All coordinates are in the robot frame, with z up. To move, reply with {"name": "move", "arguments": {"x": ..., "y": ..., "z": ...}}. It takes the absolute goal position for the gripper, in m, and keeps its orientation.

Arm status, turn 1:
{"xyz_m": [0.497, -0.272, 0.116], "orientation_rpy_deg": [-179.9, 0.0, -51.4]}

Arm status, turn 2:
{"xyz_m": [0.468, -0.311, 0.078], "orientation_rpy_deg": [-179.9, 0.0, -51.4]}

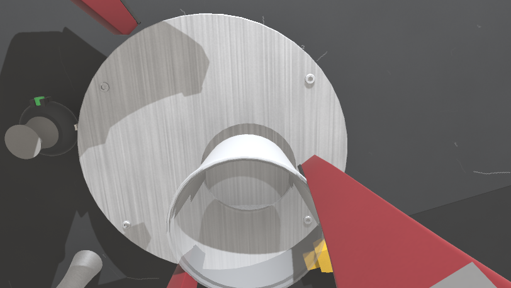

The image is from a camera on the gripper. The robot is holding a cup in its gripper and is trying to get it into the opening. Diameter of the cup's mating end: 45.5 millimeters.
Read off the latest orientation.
[-179.9, 0.0, -51.4]

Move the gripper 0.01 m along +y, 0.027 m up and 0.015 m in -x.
{"name": "move", "arguments": {"x": 0.453, "y": -0.301, "z": 0.105}}
